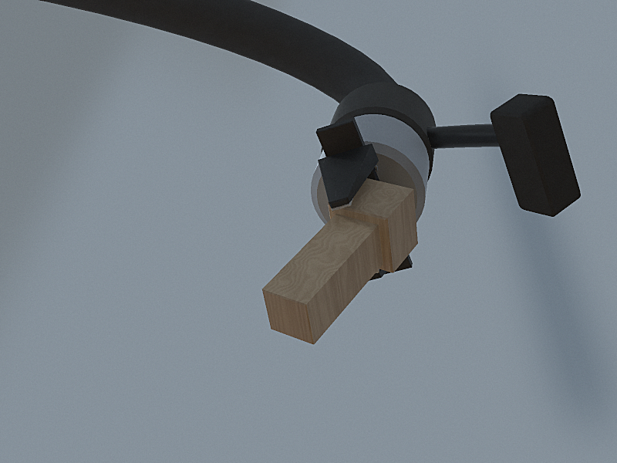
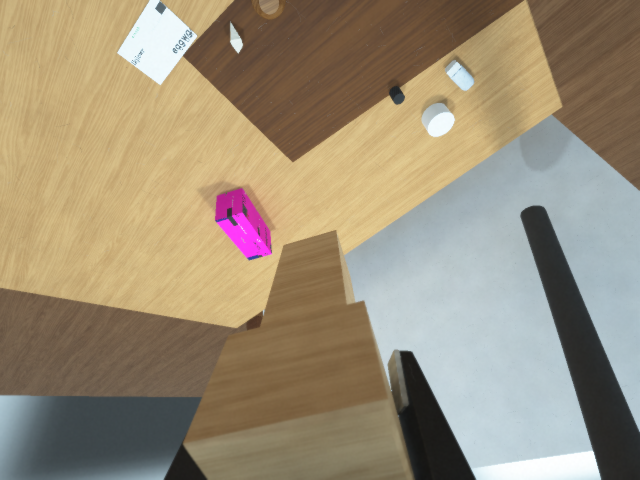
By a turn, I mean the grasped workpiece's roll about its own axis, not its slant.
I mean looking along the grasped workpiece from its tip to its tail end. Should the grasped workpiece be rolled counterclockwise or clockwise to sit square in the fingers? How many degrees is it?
counterclockwise, 17°

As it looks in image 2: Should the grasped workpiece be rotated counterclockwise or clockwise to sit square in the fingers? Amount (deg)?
clockwise, 17°

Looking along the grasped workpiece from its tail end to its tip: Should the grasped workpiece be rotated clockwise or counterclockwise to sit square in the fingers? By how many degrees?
clockwise, 17°

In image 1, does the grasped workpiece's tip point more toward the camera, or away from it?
toward

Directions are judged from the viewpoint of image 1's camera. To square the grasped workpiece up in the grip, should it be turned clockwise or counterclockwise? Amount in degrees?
counterclockwise, 17°
